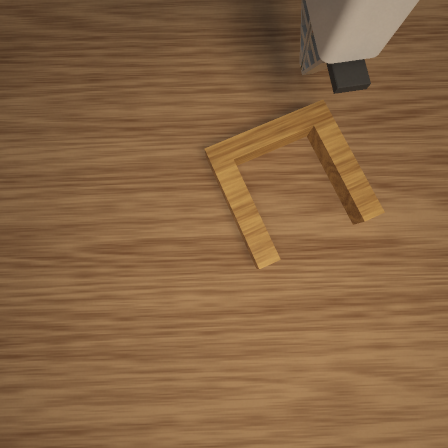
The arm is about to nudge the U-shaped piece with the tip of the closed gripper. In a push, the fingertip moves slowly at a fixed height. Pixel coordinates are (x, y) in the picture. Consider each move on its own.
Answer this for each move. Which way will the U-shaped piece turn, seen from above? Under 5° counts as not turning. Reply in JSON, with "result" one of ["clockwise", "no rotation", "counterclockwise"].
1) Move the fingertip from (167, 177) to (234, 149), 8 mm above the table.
{"result": "clockwise"}
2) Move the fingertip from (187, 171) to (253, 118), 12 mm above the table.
{"result": "clockwise"}
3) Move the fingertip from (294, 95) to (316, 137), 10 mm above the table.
{"result": "clockwise"}
